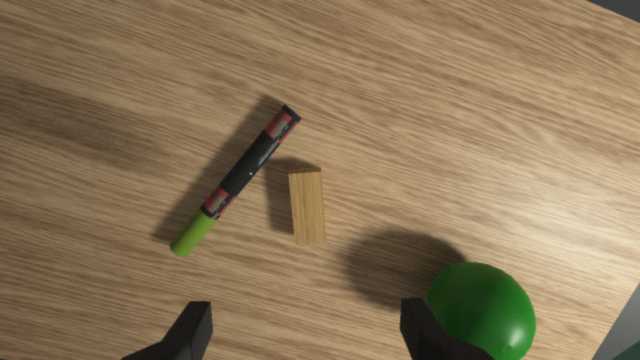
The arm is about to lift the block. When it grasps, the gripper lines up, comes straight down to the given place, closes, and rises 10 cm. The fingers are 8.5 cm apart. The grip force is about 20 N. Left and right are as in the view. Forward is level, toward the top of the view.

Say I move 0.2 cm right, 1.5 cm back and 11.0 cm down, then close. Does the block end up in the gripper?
Yes.

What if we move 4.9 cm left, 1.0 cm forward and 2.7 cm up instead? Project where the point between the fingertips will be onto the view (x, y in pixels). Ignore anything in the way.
[169, 344]

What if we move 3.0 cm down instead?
[307, 278]

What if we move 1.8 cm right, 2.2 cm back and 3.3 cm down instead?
[338, 310]

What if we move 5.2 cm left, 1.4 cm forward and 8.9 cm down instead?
[234, 218]
